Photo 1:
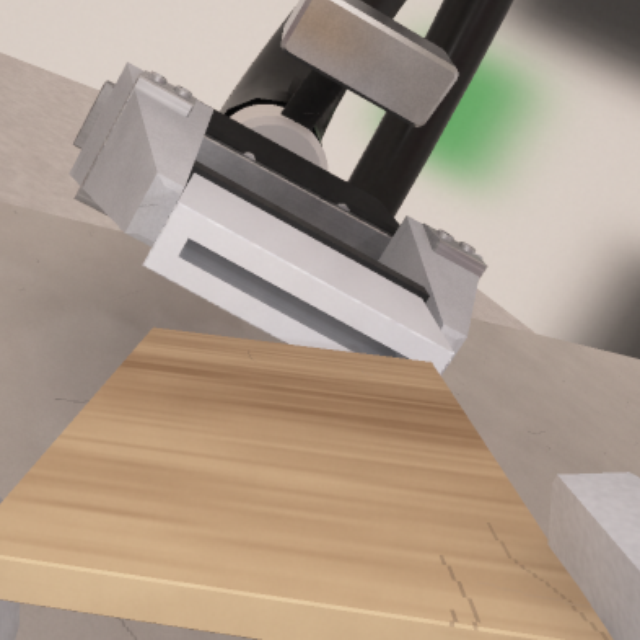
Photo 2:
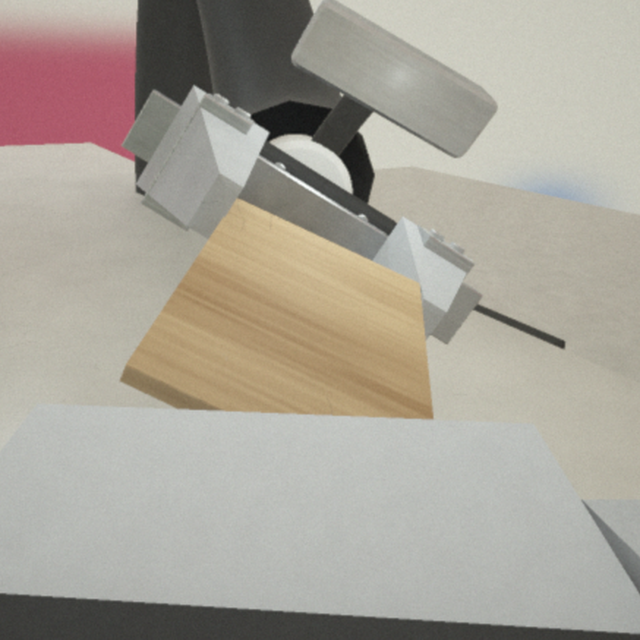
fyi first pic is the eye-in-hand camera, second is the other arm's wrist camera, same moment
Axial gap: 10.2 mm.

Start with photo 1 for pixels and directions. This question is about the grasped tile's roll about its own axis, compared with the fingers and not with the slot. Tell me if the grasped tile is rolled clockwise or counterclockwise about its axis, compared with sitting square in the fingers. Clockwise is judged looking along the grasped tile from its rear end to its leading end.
Clockwise
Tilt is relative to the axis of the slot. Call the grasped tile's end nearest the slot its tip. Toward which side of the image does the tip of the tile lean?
Right
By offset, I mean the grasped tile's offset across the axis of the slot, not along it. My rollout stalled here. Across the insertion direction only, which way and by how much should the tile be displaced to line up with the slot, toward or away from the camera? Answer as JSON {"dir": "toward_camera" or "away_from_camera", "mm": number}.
{"dir": "toward_camera", "mm": 4.3}
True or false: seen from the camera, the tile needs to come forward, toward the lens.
True
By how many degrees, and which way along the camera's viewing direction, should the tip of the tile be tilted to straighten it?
10° toward the camera
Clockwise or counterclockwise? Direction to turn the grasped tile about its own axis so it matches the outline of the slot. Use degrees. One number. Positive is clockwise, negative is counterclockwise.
24
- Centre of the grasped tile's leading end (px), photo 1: (289, 353)
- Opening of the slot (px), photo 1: (299, 310)
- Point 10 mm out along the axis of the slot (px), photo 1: (301, 330)
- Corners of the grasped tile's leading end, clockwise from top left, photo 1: (153, 327), (431, 361), (429, 381), (151, 346)
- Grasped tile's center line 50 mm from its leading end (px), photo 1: (283, 475)
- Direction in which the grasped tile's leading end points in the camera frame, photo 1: [0.07, 0.00, 1.00]
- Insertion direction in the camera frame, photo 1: [0.02, -0.17, 0.99]
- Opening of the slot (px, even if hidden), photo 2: (277, 462)
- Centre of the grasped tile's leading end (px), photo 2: (278, 448)
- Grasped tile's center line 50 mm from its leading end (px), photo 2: (314, 291)
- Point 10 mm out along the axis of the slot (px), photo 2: (280, 419)
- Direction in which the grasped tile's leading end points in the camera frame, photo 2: [-0.19, 0.36, -0.91]
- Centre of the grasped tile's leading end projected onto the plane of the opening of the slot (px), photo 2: (275, 494)
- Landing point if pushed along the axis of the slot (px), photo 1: (288, 331)
